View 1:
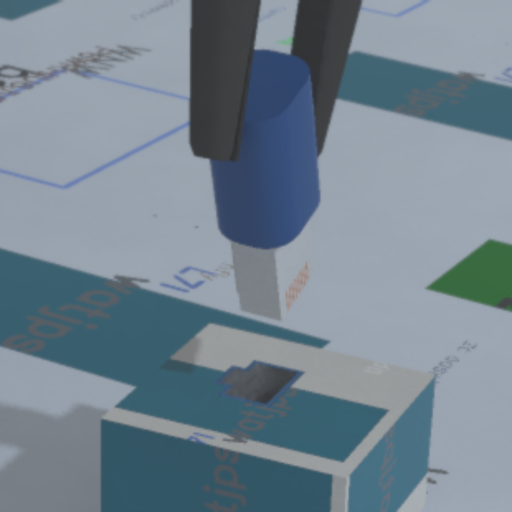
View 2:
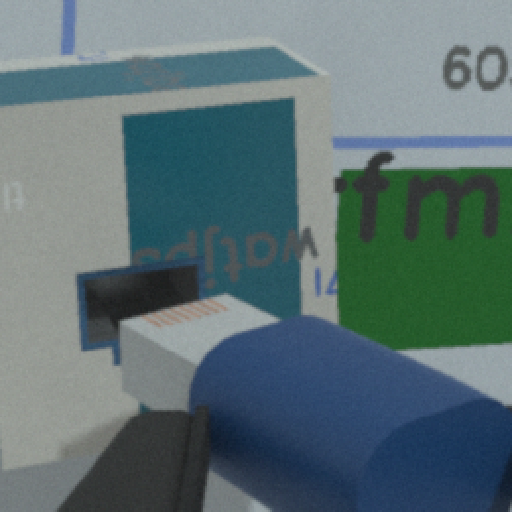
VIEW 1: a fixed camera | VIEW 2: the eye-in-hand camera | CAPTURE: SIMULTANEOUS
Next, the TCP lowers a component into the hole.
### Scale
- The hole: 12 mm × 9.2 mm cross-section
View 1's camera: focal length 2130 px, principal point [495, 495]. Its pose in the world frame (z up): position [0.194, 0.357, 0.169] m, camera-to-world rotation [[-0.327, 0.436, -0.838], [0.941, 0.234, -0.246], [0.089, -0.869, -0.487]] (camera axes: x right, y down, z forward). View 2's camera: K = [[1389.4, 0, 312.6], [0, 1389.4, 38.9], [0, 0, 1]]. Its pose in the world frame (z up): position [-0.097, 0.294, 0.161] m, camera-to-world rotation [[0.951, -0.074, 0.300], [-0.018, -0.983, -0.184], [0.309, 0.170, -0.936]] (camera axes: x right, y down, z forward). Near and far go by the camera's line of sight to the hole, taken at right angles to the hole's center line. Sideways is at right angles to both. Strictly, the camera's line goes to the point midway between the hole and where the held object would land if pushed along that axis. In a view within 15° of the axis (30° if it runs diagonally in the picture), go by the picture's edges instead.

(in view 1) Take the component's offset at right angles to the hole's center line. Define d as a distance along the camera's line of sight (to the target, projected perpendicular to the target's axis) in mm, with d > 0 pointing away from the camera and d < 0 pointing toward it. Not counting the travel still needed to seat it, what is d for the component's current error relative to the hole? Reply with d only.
-1

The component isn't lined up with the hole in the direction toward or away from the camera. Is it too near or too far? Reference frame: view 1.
Too near

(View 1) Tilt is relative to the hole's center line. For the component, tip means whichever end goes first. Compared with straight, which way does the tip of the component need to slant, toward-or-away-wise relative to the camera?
Toward the camera

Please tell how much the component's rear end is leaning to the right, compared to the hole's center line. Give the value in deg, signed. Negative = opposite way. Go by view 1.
-6

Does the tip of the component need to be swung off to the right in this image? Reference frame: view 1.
No.

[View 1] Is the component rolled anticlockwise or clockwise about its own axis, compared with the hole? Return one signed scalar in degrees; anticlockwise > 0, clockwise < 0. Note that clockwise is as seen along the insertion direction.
-2

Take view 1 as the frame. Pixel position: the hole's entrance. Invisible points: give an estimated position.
[261, 383]

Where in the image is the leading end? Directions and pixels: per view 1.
[277, 292]

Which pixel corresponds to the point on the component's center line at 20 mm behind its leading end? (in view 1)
[267, 186]

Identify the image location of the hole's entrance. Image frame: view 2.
[143, 303]

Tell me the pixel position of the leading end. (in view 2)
[174, 340]

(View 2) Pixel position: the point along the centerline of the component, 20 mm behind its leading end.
[299, 409]

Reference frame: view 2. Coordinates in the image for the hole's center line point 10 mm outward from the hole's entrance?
[162, 338]

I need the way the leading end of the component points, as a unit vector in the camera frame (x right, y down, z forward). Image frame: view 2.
[-0.60, -0.12, 0.79]

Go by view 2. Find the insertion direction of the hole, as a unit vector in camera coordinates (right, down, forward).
[-0.31, -0.17, 0.94]

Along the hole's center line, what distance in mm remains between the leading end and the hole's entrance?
16 mm

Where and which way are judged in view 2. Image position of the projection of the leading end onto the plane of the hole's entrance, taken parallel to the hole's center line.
[142, 285]

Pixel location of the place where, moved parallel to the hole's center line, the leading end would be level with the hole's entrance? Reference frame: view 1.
[273, 386]
